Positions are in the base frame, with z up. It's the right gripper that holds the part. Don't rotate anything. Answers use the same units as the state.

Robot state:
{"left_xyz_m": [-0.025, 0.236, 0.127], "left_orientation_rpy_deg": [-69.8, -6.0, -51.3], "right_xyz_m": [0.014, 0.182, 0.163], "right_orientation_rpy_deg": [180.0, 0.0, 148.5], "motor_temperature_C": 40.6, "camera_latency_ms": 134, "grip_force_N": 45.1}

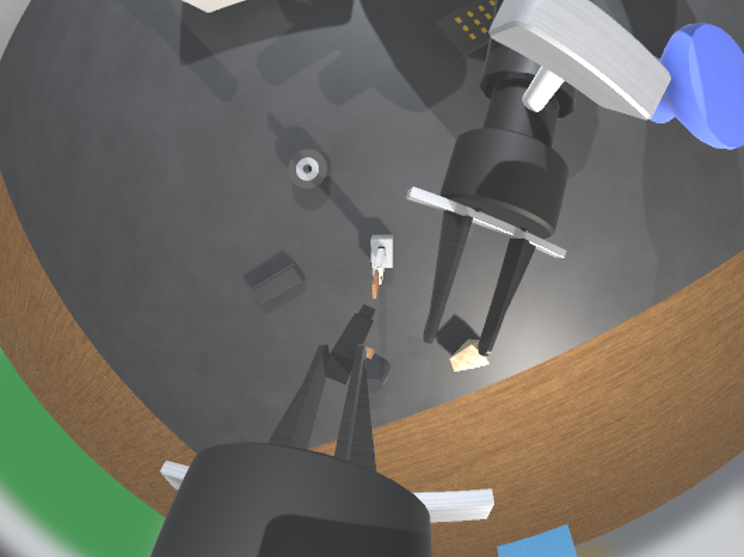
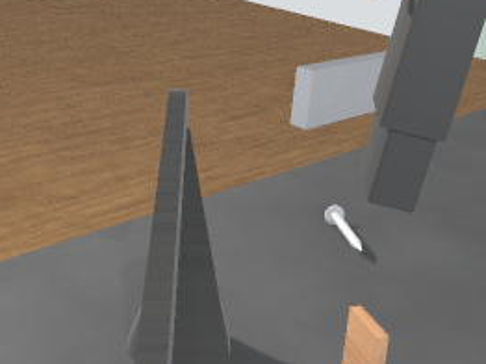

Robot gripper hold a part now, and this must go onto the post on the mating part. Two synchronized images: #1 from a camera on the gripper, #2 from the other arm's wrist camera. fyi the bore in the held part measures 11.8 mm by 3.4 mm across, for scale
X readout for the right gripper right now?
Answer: 0.014

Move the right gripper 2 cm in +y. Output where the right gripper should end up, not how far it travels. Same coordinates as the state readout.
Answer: [0.014, 0.202, 0.163]

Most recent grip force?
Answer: 45.1 N
